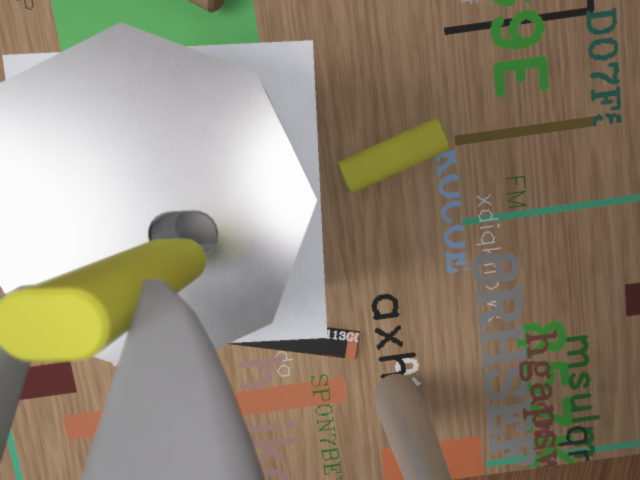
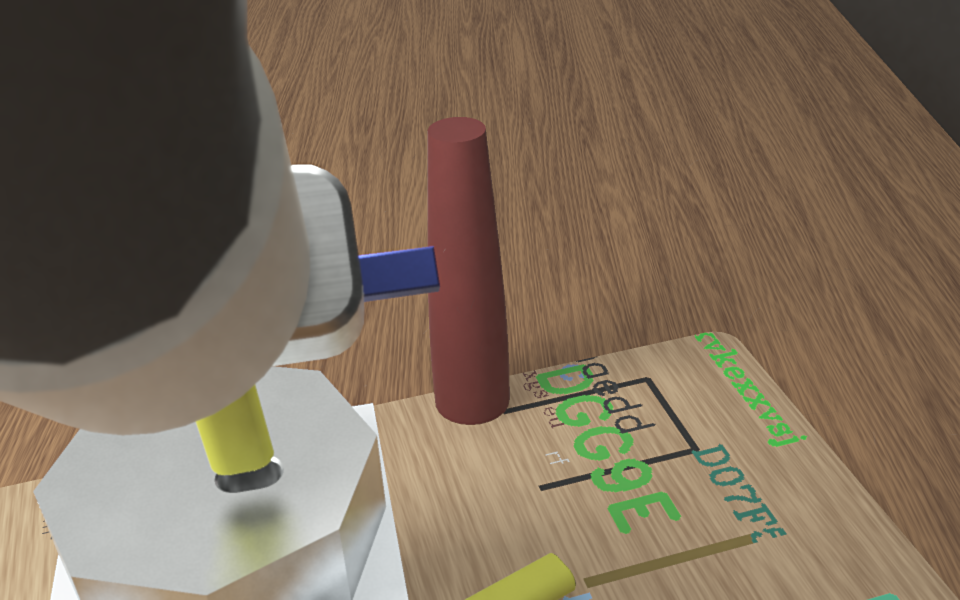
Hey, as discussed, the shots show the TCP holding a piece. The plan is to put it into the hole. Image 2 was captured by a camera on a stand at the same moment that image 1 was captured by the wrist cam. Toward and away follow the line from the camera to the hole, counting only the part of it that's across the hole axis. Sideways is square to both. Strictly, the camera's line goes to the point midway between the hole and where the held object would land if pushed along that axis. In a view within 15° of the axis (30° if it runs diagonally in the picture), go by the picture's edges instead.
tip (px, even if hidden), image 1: [173, 259]
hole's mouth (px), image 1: [183, 234]
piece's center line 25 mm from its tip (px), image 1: [134, 281]
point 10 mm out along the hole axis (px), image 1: [172, 239]
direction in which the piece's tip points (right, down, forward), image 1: [0.03, -0.14, 0.99]
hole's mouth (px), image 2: [249, 474]
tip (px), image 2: [243, 460]
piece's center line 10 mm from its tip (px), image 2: [235, 434]
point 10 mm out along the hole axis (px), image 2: [243, 449]
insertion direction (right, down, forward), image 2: [0.04, 0.82, 0.57]
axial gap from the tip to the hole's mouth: 10.8 mm
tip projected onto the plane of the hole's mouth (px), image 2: [249, 487]
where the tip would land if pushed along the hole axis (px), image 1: [184, 253]
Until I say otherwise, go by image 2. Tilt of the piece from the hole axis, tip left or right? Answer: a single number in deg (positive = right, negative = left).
3
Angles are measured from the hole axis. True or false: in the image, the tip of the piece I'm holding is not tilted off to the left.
True
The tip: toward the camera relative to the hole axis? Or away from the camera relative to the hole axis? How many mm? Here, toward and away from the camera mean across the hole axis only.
5.4 mm toward
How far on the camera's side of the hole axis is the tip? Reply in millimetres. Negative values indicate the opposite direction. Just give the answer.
5.4
